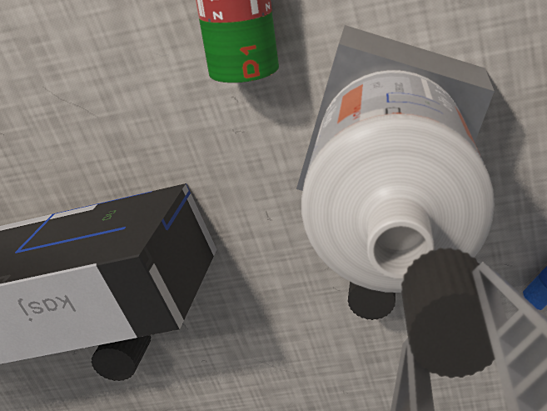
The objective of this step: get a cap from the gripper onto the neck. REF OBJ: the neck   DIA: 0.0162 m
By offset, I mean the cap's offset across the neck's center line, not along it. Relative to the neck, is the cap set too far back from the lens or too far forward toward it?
Too far back from the lens, 10.9 mm.
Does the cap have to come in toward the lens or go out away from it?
in
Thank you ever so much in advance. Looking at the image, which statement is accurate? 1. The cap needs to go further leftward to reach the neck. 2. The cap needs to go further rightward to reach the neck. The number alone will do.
1
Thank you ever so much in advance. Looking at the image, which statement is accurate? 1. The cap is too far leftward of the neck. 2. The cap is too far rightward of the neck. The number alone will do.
2
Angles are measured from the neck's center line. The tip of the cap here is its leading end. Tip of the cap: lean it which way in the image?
Right
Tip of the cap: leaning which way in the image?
Left
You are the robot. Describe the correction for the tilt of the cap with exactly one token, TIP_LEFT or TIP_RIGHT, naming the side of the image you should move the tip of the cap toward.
TIP_RIGHT
